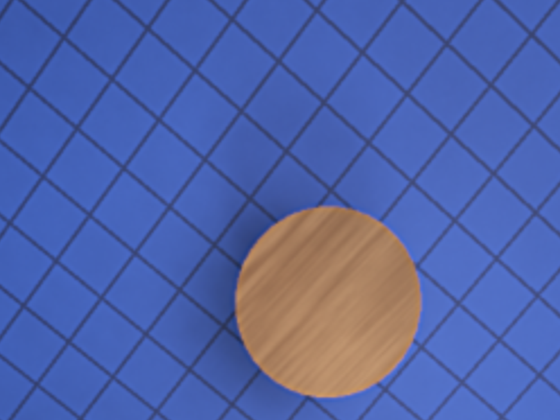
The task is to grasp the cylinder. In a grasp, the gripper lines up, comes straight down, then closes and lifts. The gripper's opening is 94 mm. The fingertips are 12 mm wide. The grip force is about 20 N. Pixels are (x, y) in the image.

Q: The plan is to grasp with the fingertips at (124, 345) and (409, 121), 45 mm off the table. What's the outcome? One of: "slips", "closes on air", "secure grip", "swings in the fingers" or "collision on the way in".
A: slips
